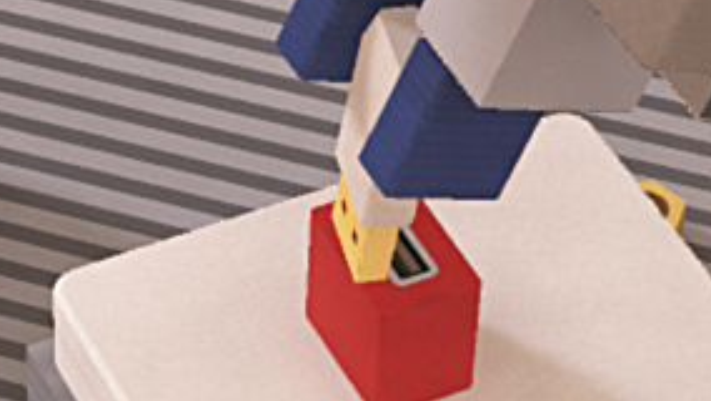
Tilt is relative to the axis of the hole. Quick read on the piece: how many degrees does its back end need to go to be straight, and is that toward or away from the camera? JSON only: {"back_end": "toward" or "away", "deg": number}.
{"back_end": "away", "deg": 4.0}
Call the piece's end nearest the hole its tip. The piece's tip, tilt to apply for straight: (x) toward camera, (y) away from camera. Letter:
x
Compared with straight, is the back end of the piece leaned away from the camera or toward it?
Toward the camera
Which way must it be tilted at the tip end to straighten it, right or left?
right
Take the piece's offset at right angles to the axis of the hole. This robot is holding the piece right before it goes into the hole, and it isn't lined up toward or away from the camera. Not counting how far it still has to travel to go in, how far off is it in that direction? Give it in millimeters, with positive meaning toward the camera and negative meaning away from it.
+7.4 mm
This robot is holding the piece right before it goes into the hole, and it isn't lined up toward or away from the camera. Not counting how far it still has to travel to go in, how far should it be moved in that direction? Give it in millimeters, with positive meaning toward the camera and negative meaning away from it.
-7.4 mm
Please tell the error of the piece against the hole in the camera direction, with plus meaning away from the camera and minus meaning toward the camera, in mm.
-7.4 mm
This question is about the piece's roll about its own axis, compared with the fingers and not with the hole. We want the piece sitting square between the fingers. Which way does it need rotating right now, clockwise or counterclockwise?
It needs rotating counterclockwise, by 10.6°.
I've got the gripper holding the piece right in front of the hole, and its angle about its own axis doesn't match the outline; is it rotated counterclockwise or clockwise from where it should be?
It's rotated 10.9° clockwise from where it should be.
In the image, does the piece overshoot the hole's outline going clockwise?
Yes.
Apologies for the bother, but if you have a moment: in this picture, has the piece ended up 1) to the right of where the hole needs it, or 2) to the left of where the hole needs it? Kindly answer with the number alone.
2
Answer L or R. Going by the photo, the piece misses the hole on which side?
L
